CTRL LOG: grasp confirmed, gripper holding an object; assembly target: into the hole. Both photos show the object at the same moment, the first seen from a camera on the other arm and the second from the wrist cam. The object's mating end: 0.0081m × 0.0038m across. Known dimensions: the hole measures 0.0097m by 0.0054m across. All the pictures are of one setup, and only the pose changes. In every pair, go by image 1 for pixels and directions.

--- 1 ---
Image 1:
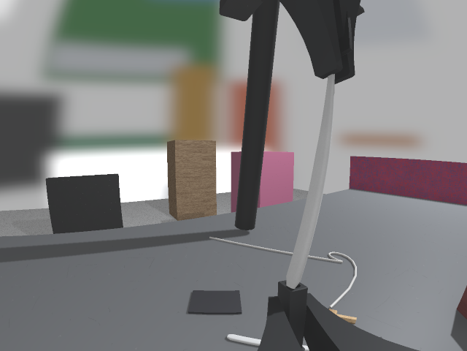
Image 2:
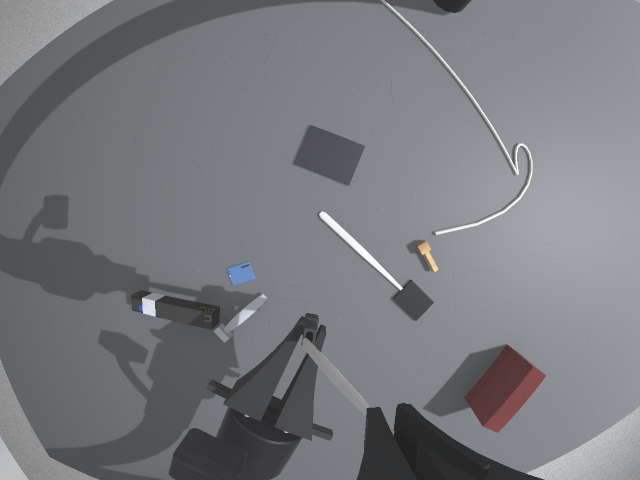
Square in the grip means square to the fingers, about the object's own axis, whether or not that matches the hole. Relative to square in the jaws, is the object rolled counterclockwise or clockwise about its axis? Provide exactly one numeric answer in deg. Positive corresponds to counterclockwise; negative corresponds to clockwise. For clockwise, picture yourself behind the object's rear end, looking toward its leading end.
-1

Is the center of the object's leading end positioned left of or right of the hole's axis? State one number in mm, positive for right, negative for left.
-0.9

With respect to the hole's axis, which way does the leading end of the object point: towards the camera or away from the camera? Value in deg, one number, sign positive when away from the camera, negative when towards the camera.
-8
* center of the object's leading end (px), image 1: [290, 286]
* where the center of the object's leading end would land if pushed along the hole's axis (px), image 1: [290, 288]

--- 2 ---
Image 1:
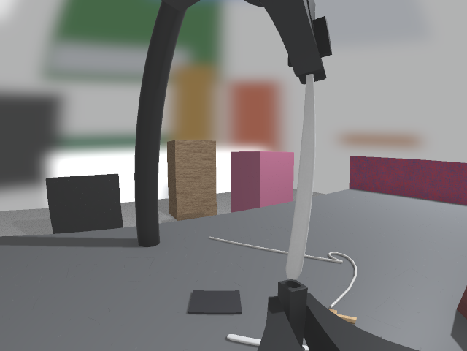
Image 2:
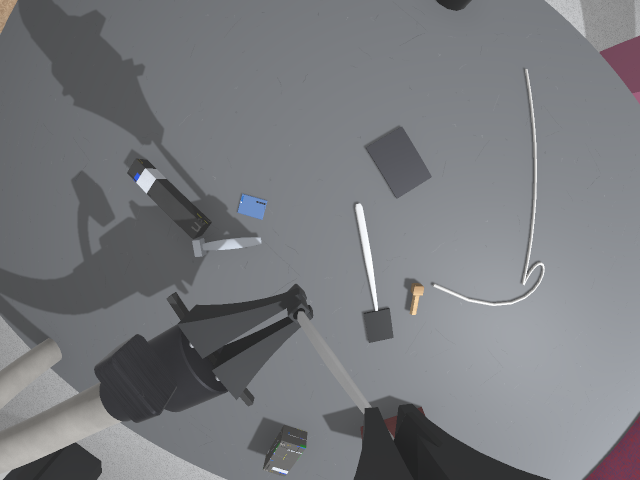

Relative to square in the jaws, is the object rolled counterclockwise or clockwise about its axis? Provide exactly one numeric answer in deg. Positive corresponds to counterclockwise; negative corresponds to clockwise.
-14

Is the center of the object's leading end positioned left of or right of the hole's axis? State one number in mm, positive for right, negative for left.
-0.4

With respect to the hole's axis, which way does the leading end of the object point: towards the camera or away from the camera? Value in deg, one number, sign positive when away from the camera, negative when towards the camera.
-9
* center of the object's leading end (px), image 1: [291, 278]
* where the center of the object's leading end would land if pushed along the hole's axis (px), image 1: [291, 284]

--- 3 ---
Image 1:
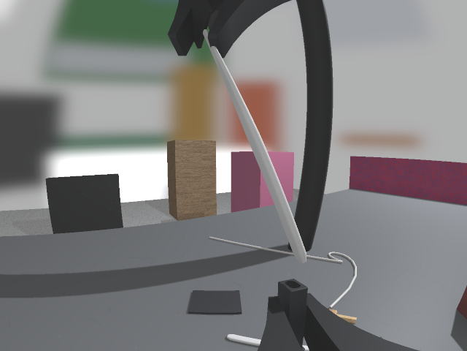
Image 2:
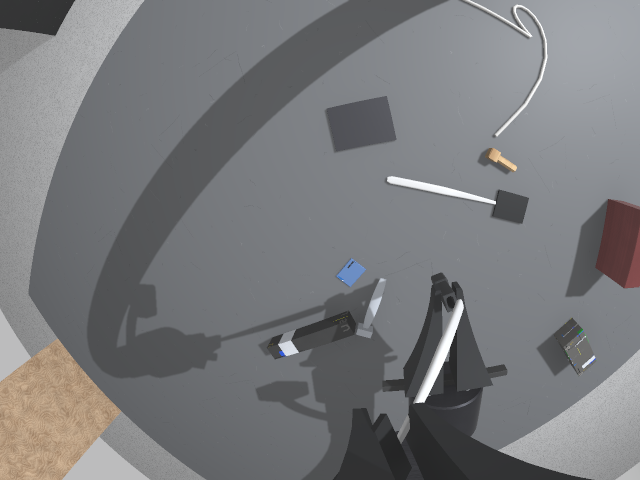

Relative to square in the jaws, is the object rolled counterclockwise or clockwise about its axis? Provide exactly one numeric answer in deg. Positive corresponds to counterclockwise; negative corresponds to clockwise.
30

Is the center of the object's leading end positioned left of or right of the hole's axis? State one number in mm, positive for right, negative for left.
4.3

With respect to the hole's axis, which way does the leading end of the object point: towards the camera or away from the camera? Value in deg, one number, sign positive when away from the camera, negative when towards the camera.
12
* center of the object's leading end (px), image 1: [302, 261]
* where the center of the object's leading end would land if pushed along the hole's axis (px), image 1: [301, 280]
